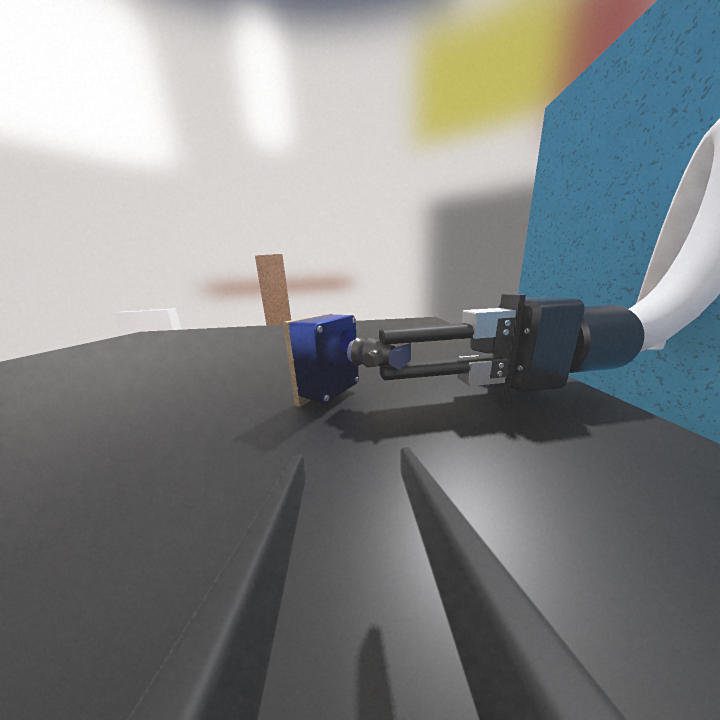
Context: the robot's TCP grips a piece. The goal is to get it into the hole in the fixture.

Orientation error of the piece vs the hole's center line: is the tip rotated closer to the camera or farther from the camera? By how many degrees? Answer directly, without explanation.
Closer, 2°
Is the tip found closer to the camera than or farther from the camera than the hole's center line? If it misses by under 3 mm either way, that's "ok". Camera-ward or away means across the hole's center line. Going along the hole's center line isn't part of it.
ok
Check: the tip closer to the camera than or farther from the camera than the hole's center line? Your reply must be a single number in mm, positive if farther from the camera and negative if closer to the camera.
+1.1
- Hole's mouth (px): (346, 340)
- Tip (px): (352, 351)
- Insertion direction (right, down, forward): [-0.83, -0.13, 0.54]
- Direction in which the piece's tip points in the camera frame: [-0.85, -0.11, 0.51]
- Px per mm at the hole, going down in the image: 1.0
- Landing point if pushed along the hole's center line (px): (346, 350)
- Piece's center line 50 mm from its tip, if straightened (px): (400, 356)
